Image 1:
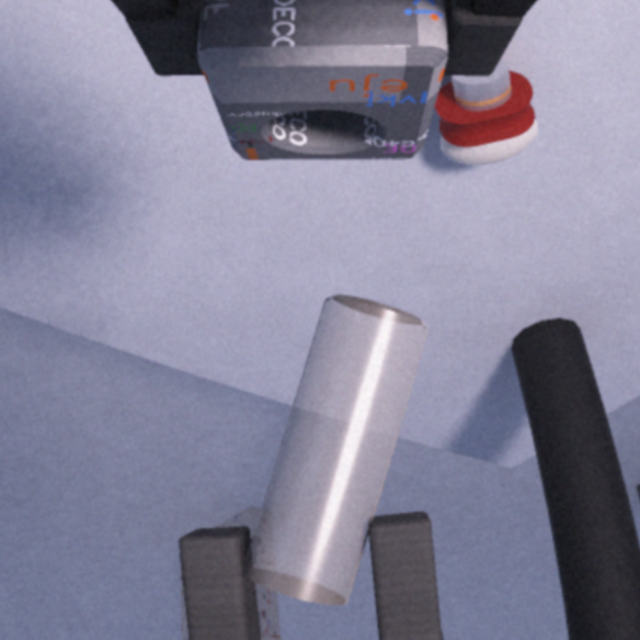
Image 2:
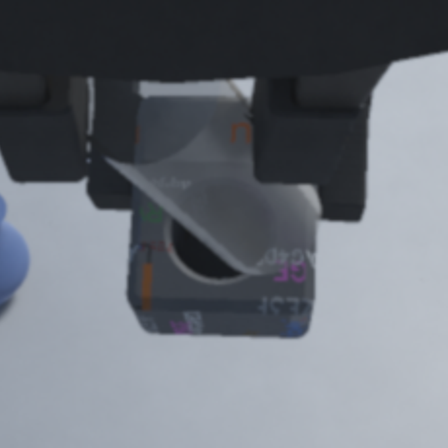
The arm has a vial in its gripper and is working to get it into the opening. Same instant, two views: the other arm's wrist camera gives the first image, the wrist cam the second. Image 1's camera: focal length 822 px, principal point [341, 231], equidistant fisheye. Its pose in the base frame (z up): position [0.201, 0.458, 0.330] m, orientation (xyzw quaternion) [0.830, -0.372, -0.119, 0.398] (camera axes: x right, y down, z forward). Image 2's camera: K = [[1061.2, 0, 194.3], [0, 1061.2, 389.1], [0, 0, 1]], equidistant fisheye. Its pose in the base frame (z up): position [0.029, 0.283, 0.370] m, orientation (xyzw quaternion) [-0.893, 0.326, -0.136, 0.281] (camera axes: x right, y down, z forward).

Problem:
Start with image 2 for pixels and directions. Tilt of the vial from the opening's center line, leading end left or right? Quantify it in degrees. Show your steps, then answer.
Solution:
Leading end at [266, 221]
50 mm back along its center line: [150, 97]
If it were straight, that would be at [265, 92]
The difference has a component of 116.1 px left
At about 8.12 px/mm, that's 116.1 / 8.12 = 14.3 mm
Its rear end leans asin(14.3 / 50) = 17° that way, so its leading end points right
Answer: Right, 17°
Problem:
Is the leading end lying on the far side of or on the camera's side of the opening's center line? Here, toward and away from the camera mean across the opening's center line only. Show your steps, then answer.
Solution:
Image 2: leading end at [266, 221], opening at [220, 229]
Image 1: leading end at [377, 310], opening at [323, 133]
Let g be the gap along the axis, d the offset away from image 2's camera, and s the offset to the right in image 2
s ≈ 8.5 mm
In image 2 it looks 0.3 mm out along the axis: 0.31 g + 0.95 d - 0.06 s = 0.3
In image 1 it looks 30.9 mm out along the axis: 0.94 g - 0.35 d - 0.05 s = 30.9
Solving: g = 30.0 mm, d = -8.9 mm
Answer: Camera's side
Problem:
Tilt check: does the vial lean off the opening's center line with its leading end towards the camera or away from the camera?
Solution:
Towards
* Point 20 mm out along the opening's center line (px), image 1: [323, 244]
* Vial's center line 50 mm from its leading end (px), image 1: [296, 581]
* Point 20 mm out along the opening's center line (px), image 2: [215, 195]
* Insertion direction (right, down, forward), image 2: [0.07, 0.16, 0.98]
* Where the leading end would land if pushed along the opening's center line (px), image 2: [266, 270]
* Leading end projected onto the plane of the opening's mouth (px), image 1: [375, 148]
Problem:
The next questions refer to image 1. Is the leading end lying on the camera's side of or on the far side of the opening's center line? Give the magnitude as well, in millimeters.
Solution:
Far side, 8.1 mm
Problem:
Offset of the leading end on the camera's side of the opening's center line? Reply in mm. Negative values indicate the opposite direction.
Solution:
-8.1
